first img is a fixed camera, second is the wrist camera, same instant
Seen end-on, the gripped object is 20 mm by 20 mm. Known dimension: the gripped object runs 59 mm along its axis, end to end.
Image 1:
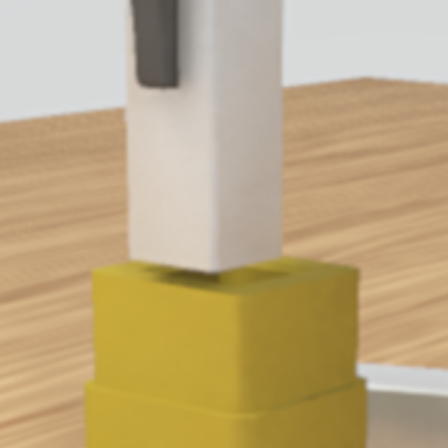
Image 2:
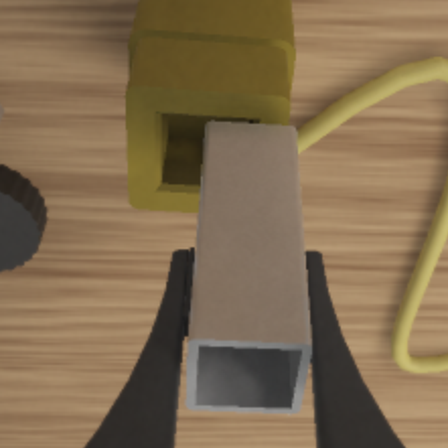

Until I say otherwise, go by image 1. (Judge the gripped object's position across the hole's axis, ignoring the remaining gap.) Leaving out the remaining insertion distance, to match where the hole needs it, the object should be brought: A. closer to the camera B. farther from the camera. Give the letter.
B

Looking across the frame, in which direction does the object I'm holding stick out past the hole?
To the left.

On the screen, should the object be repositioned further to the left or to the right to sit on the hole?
It should be repositioned further to the right.
